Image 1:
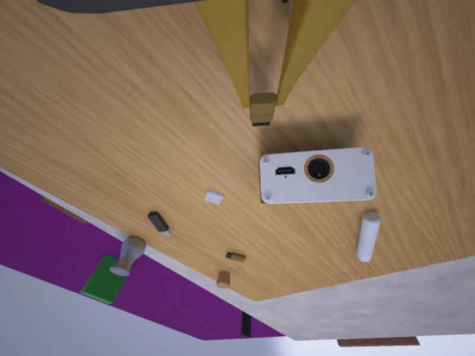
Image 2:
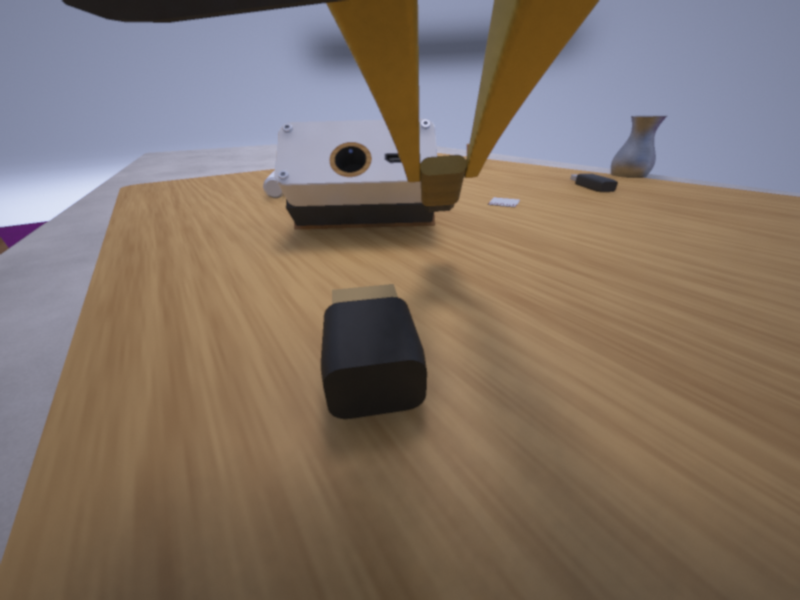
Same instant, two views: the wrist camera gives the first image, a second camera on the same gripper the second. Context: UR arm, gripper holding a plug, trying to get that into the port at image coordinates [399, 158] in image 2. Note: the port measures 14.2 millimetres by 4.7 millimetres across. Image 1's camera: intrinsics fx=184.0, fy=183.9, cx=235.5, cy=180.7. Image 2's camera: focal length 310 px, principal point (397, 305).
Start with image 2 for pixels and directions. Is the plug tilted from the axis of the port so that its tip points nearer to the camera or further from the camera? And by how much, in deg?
7° further

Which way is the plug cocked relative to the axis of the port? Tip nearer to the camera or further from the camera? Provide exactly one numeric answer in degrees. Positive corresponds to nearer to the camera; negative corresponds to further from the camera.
-7

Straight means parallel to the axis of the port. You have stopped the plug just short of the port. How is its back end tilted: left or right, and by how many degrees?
Left, 4°

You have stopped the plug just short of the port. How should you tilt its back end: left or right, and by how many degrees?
Right, 4°

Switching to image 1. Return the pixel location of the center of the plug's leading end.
(260, 123)

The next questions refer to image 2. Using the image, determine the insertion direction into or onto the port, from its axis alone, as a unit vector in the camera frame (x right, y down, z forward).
[0.01, 0.27, 0.96]

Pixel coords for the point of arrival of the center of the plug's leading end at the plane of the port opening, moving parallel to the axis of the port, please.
(436, 219)

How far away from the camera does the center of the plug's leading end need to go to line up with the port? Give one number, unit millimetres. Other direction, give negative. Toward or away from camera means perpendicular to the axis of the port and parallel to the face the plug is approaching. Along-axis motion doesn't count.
35.9

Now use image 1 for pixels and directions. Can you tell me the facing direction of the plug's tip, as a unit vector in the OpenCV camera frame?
[0.09, 0.16, 0.98]

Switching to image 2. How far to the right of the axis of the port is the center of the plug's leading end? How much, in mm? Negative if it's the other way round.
22.3

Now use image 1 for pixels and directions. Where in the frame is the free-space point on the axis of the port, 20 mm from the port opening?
(287, 167)

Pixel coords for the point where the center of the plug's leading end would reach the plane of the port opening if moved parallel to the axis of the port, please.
(261, 127)

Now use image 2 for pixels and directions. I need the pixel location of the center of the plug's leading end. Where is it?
(439, 207)

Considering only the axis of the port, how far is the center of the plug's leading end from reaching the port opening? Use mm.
10.5 mm

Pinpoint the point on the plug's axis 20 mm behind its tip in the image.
(441, 184)

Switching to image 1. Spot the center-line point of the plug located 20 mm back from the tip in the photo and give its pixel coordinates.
(262, 110)

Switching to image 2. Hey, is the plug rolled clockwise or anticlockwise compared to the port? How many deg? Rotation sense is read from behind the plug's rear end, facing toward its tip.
0°

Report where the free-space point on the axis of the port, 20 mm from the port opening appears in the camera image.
(399, 127)

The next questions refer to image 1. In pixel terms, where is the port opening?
(285, 170)

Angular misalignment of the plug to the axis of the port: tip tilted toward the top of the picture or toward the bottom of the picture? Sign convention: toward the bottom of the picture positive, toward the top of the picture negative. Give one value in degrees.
7

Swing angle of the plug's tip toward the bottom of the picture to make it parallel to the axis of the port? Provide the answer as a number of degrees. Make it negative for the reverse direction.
-7
